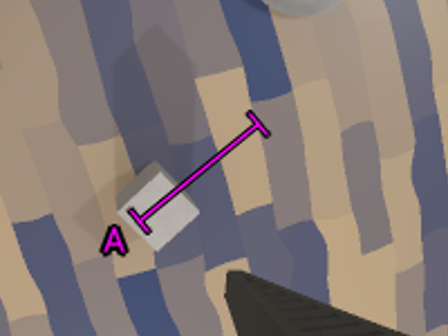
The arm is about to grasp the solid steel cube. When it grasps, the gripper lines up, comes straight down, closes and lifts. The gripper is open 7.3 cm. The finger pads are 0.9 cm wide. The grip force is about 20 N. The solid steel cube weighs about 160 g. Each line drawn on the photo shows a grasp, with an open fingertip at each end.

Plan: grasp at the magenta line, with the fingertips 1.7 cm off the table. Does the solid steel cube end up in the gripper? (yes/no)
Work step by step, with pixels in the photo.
Open fingertips: [139, 221] and [258, 124]
Way in: a finger hits the solid steel cube at [129, 224].
Answer: no
